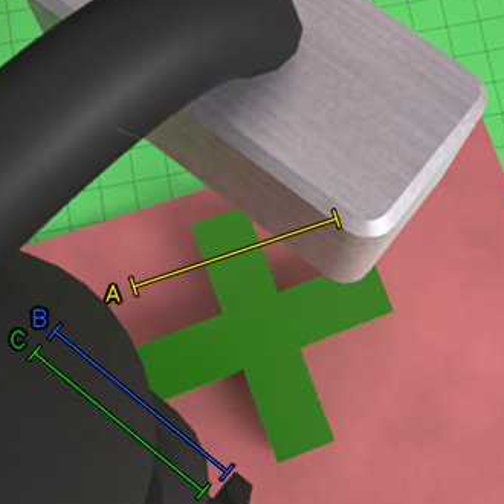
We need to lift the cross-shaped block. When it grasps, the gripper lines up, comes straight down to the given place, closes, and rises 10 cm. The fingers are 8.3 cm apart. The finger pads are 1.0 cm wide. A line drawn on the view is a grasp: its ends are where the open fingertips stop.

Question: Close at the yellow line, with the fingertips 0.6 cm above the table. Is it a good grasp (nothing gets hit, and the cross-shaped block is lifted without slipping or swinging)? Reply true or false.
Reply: true
